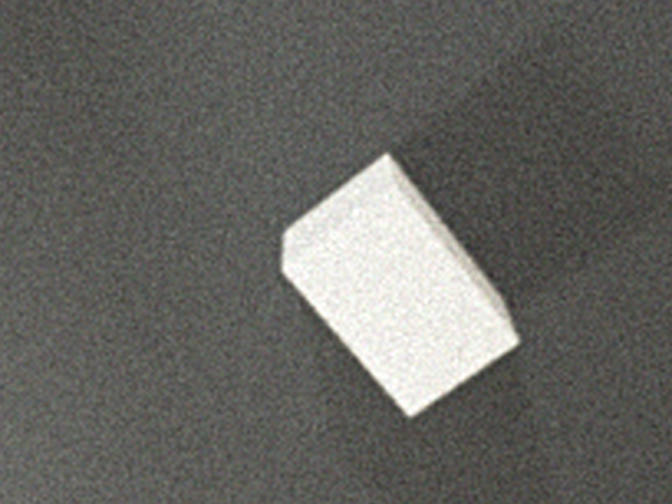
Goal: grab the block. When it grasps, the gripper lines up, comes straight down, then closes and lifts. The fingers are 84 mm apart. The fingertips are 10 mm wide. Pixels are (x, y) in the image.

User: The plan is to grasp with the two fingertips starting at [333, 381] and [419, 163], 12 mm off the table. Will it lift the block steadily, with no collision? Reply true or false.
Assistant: true
